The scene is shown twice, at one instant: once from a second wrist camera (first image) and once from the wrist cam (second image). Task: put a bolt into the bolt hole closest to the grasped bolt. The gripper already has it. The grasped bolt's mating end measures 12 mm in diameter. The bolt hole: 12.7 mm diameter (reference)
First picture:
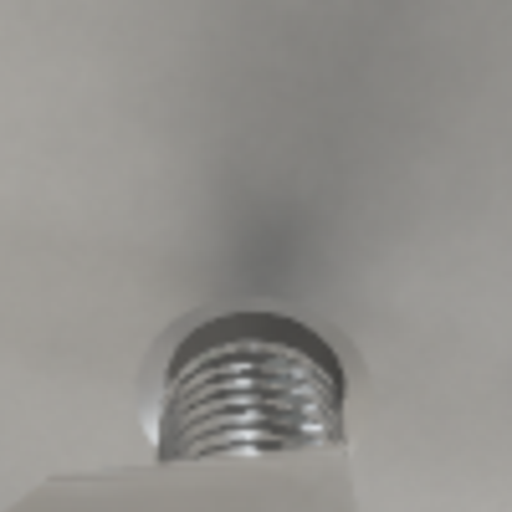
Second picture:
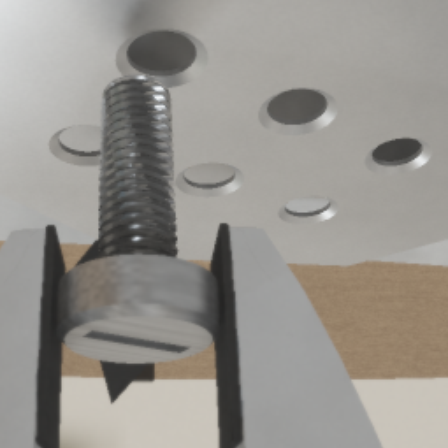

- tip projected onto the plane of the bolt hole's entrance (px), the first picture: [259, 340]
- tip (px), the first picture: [252, 414]
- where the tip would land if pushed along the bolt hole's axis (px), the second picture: [135, 56]
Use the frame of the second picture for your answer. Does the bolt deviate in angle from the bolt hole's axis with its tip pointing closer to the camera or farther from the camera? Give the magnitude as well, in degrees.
farther, 3°
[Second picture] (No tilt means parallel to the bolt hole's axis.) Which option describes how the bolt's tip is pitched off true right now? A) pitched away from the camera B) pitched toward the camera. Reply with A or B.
A
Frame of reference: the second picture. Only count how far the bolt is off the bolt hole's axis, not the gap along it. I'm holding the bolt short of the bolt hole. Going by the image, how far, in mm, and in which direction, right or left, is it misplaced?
4.7 mm, left
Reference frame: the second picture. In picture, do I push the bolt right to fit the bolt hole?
Yes
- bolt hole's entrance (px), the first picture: [254, 398]
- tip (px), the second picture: [136, 95]
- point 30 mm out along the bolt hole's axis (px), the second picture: [167, 205]
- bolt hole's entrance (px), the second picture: [161, 60]
